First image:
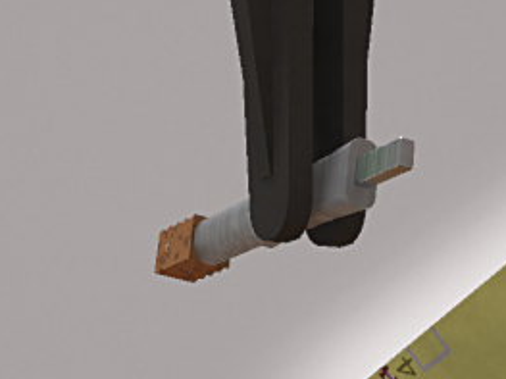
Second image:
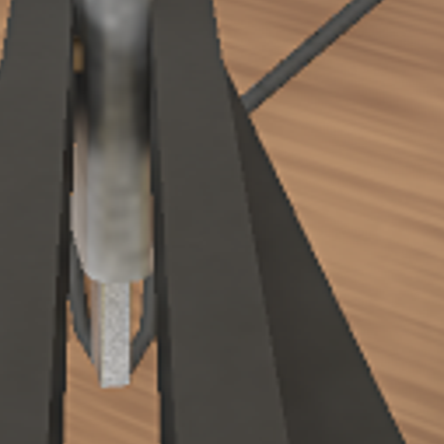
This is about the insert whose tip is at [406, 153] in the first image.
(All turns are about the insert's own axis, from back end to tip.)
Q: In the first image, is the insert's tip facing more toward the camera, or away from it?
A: toward
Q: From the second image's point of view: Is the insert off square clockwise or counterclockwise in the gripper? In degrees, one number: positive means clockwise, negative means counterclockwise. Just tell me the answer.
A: -9
